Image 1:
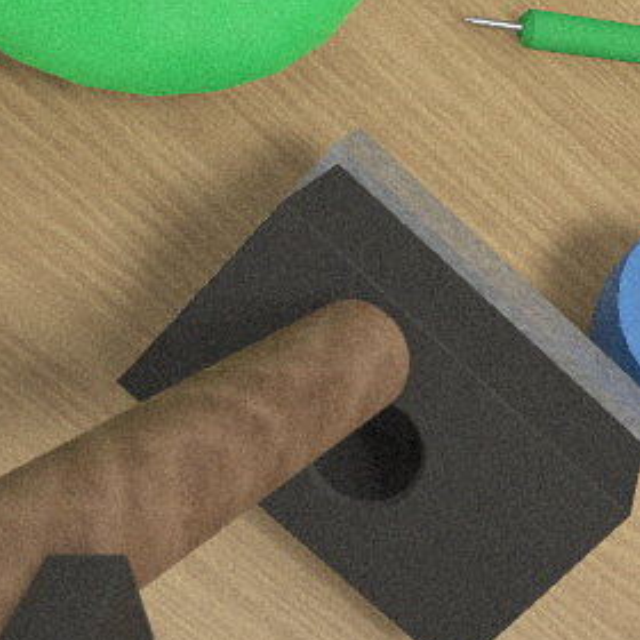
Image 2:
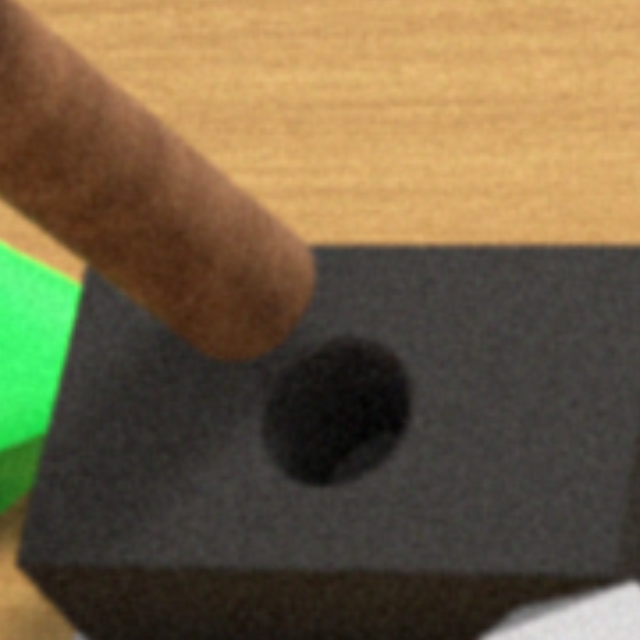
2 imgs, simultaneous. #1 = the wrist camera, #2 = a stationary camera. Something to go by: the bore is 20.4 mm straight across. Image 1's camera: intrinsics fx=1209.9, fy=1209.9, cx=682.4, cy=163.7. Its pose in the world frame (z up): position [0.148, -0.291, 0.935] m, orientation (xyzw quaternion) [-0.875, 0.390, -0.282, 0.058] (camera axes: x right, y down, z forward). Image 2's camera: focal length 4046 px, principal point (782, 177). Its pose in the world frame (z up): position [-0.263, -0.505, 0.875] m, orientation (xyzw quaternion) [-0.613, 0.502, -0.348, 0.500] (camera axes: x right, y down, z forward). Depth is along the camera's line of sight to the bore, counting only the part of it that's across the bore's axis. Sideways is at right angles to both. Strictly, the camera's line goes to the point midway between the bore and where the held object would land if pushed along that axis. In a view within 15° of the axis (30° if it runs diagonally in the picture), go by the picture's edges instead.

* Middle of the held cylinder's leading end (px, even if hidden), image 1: (358, 354)
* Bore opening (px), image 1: (363, 451)
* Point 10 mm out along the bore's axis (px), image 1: (345, 479)
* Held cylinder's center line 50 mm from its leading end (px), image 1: (171, 472)
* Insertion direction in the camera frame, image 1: [0.06, -0.23, 0.97]
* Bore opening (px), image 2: (332, 413)
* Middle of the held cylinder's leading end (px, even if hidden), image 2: (252, 295)
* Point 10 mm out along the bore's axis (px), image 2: (306, 378)
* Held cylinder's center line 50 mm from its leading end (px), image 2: (43, 129)
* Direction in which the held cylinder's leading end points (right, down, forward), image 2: [0.40, 0.42, 0.81]
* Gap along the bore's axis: 4 mm
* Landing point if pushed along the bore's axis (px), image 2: (261, 307)
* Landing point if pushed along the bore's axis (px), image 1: (365, 346)

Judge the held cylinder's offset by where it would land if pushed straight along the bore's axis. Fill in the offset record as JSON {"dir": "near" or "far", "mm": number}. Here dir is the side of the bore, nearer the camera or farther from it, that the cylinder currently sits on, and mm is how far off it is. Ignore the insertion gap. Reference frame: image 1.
{"dir": "near", "mm": 17}

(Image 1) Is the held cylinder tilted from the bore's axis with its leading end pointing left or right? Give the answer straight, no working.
Right
